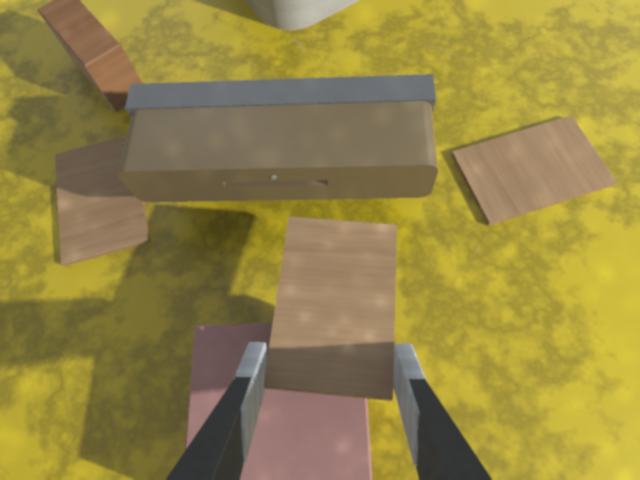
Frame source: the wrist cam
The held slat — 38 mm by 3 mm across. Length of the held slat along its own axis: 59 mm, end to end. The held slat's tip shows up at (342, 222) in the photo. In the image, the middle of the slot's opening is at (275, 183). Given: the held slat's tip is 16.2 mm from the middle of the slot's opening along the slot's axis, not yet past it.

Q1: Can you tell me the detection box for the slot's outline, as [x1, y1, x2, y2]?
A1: [222, 180, 327, 187]
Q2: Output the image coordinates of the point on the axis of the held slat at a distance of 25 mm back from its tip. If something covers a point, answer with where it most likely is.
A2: (336, 287)
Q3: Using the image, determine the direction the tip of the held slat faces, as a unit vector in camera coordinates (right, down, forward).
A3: [0.10, -0.87, 0.48]
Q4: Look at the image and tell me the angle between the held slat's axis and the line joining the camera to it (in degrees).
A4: 59
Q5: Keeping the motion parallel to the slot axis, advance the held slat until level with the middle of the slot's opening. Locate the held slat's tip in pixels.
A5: (342, 182)
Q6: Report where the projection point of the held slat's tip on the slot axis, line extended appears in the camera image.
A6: (273, 222)
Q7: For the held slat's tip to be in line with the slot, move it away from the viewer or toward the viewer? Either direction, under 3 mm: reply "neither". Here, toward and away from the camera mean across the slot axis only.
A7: neither
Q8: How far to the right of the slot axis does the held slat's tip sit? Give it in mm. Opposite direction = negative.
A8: 24.6
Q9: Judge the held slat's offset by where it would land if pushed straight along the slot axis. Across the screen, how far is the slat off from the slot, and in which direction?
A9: 24.6 mm to the right
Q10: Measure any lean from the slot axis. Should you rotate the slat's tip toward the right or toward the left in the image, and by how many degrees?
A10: Toward the left, 5°
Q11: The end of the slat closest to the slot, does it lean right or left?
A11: It leans right.
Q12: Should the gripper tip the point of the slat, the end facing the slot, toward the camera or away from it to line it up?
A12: Toward the camera
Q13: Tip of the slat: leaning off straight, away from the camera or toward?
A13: Away
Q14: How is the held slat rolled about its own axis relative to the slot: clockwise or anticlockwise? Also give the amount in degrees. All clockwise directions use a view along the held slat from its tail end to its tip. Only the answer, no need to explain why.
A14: 2° clockwise
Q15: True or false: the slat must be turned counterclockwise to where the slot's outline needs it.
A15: True
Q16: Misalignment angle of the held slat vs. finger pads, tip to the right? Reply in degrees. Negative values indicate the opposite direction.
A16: 5
